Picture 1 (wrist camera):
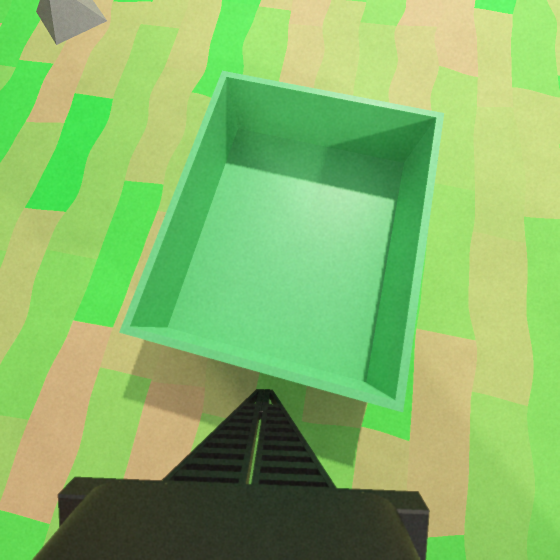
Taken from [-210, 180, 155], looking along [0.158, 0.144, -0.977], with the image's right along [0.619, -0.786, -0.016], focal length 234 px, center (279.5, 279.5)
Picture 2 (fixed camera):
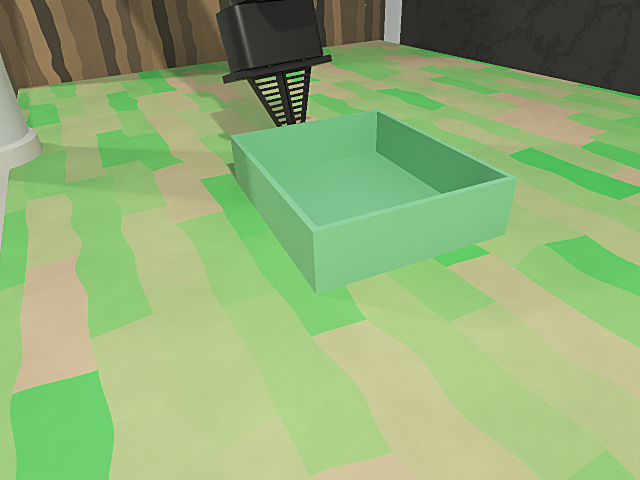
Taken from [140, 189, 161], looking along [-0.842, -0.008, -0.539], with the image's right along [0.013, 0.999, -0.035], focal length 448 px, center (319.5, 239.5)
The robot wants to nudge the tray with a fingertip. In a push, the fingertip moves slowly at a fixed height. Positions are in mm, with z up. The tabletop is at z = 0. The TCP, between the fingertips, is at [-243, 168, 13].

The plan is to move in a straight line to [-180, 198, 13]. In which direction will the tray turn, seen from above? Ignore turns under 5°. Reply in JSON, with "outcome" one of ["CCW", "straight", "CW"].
{"outcome": "straight"}
